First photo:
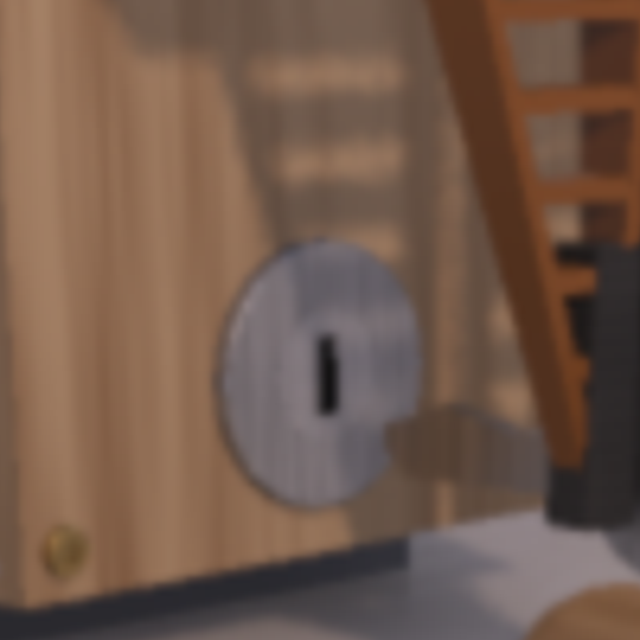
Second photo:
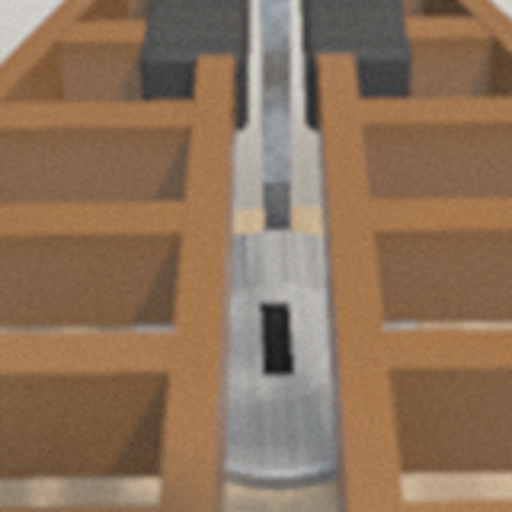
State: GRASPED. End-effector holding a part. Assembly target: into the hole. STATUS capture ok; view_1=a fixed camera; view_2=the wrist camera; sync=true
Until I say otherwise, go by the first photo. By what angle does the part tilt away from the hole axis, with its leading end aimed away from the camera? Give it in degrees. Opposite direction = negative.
0

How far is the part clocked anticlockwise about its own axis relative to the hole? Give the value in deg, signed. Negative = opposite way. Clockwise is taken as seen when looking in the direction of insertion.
-2

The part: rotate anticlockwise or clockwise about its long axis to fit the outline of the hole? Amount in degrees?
2° anticlockwise

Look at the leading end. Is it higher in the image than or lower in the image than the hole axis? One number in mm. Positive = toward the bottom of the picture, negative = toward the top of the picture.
5.7

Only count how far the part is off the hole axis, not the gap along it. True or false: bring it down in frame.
False

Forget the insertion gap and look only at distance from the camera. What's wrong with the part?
Too far from the camera.

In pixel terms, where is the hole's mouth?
(327, 374)

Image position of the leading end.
(392, 434)

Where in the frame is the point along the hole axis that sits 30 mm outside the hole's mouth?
(514, 395)

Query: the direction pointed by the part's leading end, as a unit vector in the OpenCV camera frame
[-0.64, -0.21, 0.74]

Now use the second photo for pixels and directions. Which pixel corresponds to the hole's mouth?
(276, 338)

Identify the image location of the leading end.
(277, 220)

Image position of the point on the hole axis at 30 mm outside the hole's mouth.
(274, 118)

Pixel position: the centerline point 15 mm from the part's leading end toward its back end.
(276, 108)

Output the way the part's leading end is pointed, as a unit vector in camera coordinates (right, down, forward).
[0.01, 0.83, 0.56]

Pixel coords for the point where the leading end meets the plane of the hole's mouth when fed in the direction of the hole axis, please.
(278, 293)

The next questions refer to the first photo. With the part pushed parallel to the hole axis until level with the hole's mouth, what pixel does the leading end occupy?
(325, 425)

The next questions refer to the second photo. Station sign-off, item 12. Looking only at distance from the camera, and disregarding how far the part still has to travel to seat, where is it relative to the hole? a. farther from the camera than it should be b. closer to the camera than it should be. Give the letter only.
a

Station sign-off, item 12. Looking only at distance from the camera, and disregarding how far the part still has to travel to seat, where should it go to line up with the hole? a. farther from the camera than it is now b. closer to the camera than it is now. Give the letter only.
b
